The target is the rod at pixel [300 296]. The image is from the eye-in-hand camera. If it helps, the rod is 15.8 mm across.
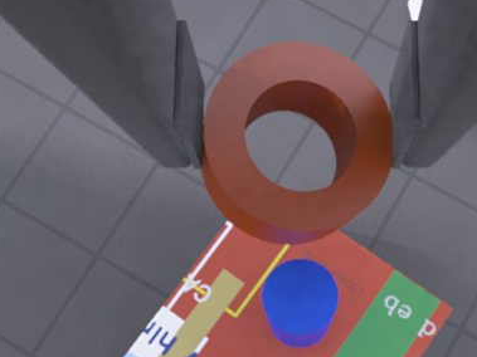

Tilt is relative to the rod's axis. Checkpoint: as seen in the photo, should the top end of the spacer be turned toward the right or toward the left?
left
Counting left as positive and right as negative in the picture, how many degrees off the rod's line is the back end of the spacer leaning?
-11°
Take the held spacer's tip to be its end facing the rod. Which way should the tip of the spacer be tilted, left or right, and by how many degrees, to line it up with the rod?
Right, 11 degrees
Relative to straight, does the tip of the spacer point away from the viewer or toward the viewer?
away
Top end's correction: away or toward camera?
away
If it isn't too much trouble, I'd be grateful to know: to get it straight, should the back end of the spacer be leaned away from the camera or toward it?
Away
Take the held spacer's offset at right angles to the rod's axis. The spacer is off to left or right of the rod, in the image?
Left
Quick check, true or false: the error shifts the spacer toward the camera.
False
